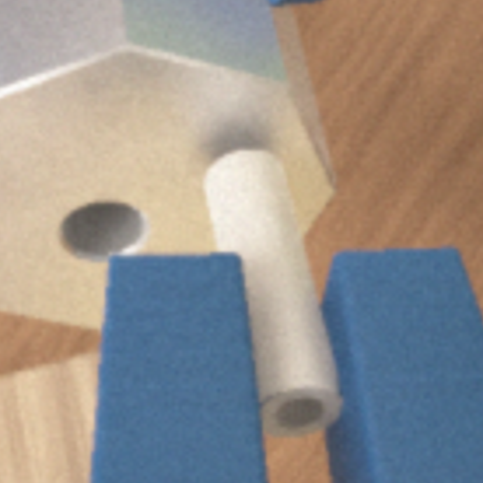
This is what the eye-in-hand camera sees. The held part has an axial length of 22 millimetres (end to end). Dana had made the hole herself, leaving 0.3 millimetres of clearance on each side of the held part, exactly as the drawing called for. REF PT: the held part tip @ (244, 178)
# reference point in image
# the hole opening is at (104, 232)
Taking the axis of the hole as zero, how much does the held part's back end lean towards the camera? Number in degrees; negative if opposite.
1

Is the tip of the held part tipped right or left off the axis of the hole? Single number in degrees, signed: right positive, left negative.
-2

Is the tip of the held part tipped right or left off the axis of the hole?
Left

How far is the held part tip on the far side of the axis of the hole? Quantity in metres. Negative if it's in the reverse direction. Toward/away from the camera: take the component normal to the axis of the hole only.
-0.0057

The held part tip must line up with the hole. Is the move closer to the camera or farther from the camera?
Farther

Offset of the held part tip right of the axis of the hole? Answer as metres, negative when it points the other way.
0.0112

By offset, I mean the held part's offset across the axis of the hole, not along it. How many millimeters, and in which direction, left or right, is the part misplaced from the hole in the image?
11.2 mm, right

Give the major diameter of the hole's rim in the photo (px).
83 px

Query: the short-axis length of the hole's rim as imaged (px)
54 px

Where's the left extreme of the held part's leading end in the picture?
(204, 185)

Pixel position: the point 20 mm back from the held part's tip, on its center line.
(294, 390)

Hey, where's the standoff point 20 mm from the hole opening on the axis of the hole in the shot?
(122, 443)

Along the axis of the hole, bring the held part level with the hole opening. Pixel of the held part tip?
(240, 162)

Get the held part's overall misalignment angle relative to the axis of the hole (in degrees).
2°

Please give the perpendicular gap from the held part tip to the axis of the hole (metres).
0.0126 m
